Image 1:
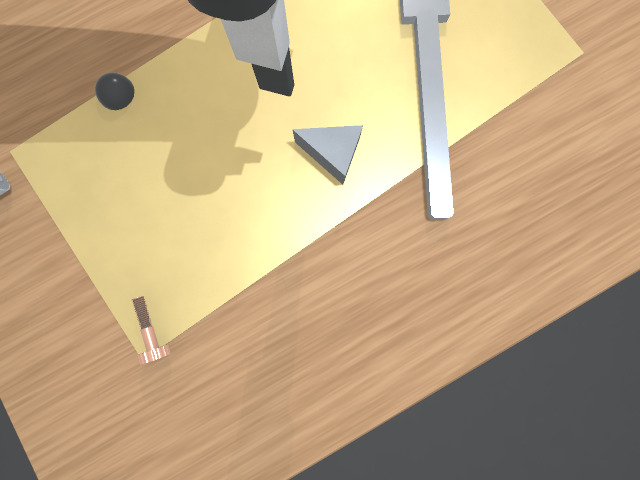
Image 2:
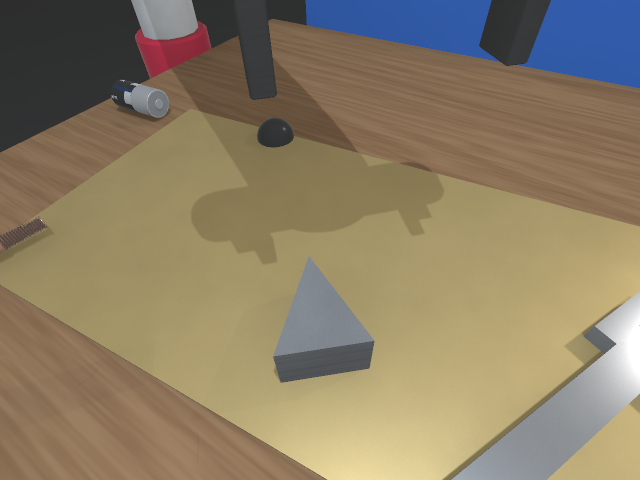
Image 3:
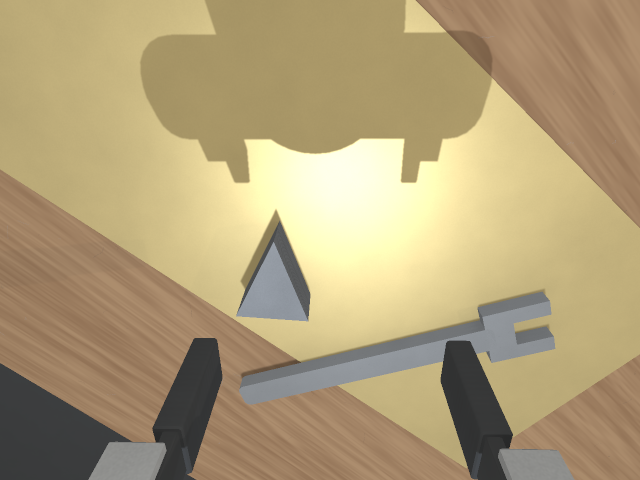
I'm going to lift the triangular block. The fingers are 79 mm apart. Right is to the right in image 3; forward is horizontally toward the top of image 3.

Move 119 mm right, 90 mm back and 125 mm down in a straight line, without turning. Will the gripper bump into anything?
Yes
